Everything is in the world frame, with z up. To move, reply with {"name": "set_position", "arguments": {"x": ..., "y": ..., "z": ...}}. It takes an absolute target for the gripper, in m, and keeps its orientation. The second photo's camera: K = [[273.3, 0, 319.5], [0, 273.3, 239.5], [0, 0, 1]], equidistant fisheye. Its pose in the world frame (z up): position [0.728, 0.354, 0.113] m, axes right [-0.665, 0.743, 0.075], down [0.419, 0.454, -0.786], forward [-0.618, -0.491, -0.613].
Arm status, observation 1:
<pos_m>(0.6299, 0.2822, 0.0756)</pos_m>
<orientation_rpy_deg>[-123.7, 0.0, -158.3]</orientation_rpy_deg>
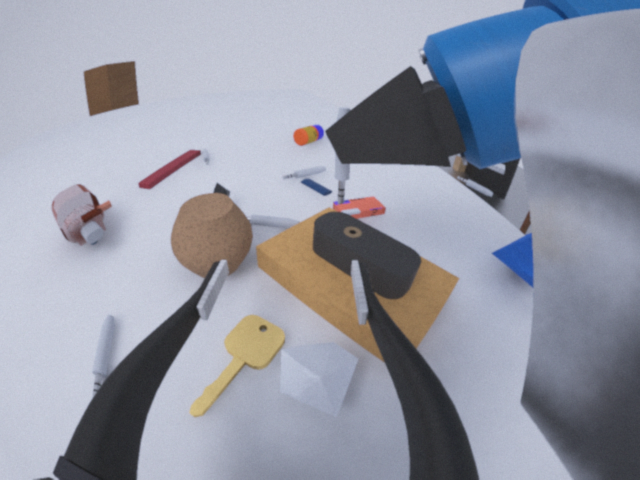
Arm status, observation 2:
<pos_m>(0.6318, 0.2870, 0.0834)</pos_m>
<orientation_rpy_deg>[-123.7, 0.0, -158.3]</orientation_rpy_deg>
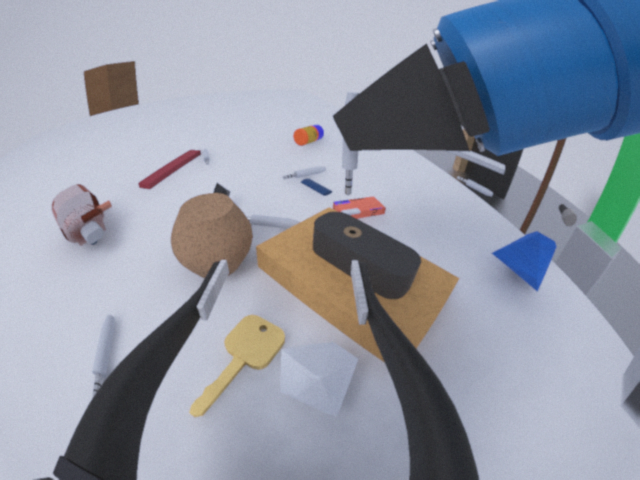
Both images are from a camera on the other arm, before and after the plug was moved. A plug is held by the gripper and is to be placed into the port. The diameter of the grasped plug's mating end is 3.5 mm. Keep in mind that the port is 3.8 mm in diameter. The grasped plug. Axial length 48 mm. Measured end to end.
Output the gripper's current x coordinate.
0.6318 m

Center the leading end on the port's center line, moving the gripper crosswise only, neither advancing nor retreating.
{"name": "set_position", "arguments": {"x": 0.6313, "y": 0.2929, "z": 0.0834}}

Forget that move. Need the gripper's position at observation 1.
(0.6299, 0.2822, 0.0756)

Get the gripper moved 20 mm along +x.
{"name": "set_position", "arguments": {"x": 0.6518, "y": 0.2870, "z": 0.0834}}
